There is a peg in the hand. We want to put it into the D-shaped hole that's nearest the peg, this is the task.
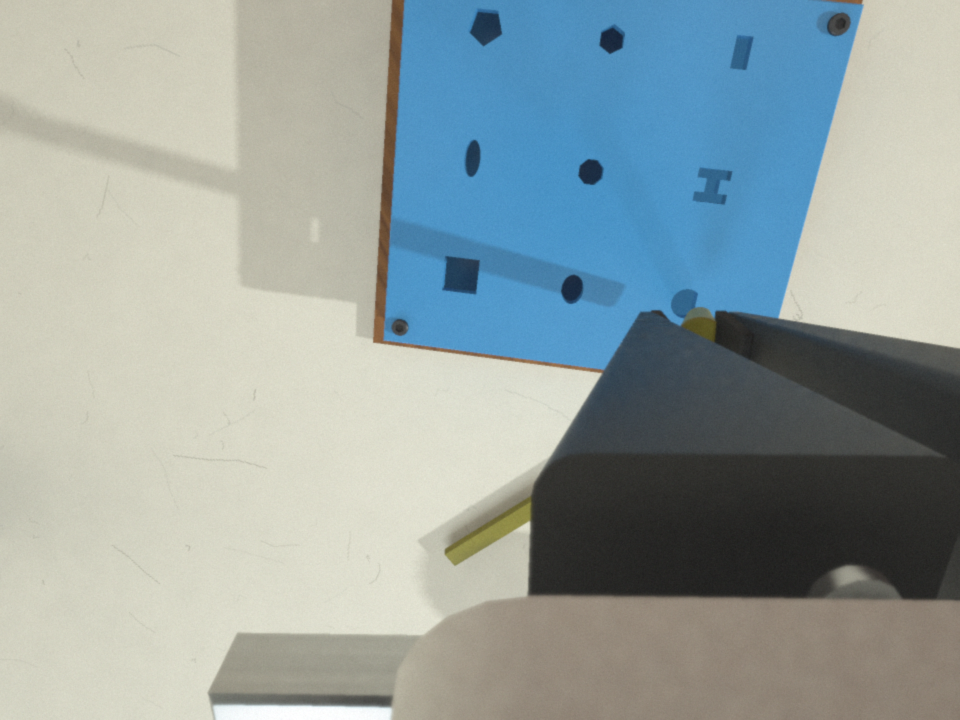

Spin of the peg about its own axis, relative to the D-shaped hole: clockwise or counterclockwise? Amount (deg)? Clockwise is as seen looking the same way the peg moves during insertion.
6 degrees counterclockwise
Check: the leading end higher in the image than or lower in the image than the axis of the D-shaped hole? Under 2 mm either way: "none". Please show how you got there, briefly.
Leading end at [699, 320], D-shaped hole at [686, 303]
Gap along the axis ≈ 11.4 mm
Pushed straight in, it lands at [690, 311]
Its miss has a component of 7.9 px toward the bottom of the picture
Scale that way ≈ 3.14 px/mm
Offset = 7.9 / 3.14 = 2.5 mm
Answer: Lower
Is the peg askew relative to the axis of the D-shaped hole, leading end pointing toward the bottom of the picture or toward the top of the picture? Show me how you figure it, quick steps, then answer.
Leading end at [699, 320]
50 mm back along its center line: [699, 330]
If it were straight, that would be at [755, 377]
The difference has a component of 42.4 px toward the top of the picture
At about 4.39 px/mm, that's 42.4 / 4.39 = 9.7 mm
Its back end leans asin(9.7 / 50) = 11° that way, so its leading end points toward the bottom of the picture
Answer: Down
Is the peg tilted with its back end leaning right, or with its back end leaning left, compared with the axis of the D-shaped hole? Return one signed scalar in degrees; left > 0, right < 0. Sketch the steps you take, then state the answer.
Leading end at [699, 320]
50 mm back along its center line: [699, 330]
If it were straight, that would be at [755, 377]
The difference has a component of 57.5 px left
At about 4.71 px/mm, that's 57.5 / 4.71 = 12.2 mm
Its back end leans asin(12.2 / 50) = 14° that way, so its leading end points right
Answer: 14
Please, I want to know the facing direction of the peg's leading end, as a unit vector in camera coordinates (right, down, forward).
[0.33, -0.10, 0.94]
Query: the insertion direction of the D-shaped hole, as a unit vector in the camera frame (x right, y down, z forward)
[0.09, -0.31, 0.95]
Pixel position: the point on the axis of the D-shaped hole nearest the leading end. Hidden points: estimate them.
[694, 312]
